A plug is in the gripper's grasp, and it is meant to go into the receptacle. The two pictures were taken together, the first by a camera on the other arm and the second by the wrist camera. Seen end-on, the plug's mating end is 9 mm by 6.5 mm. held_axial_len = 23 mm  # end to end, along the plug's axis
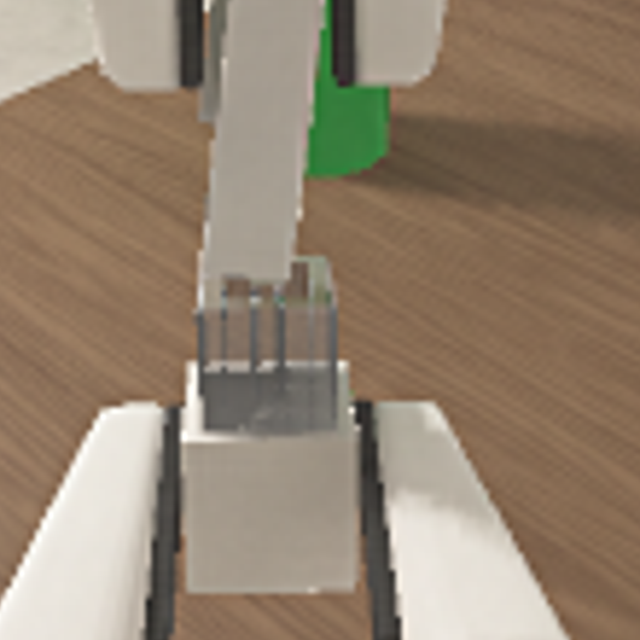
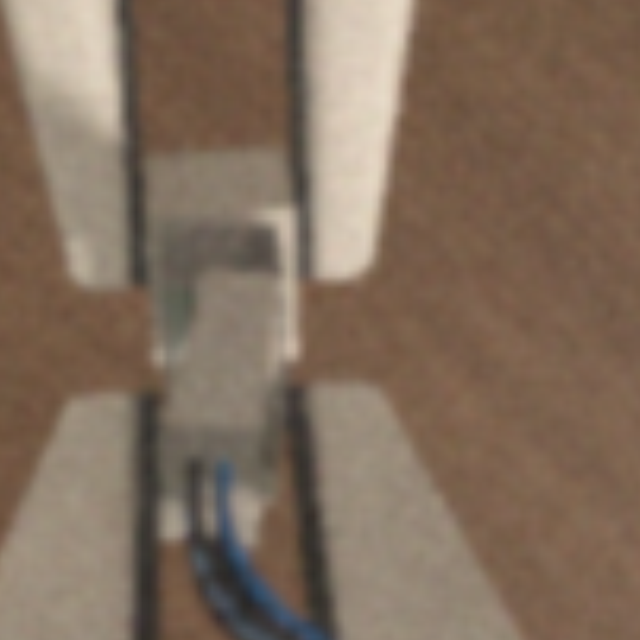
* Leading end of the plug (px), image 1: (248, 262)
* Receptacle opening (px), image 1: (266, 280)
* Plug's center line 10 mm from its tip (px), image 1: (263, 133)
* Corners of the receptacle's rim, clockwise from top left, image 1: (224, 263), (307, 261), (312, 298), (221, 300)
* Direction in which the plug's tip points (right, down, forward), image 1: [-0.11, 0.94, 0.32]
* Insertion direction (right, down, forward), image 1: [0.03, 0.95, 0.32]
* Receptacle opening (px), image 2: (225, 347)
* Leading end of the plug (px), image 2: (240, 316)
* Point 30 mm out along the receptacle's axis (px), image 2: (238, 573)
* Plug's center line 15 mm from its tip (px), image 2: (221, 419)
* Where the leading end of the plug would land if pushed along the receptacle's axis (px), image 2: (239, 298)
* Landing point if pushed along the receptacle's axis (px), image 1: (249, 300)
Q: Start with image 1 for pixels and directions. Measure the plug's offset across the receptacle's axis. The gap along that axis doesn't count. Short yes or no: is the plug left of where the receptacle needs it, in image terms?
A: Yes
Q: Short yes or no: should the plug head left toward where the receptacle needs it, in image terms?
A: No
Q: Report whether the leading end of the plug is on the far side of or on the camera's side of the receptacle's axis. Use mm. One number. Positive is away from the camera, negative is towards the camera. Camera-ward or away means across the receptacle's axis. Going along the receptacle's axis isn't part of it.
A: -5
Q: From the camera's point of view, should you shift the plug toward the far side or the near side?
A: The far side
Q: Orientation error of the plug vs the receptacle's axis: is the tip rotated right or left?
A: Left
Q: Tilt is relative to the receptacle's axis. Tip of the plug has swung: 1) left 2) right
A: 1
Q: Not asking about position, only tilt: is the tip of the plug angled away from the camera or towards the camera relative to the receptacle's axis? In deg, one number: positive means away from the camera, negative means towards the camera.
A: 0
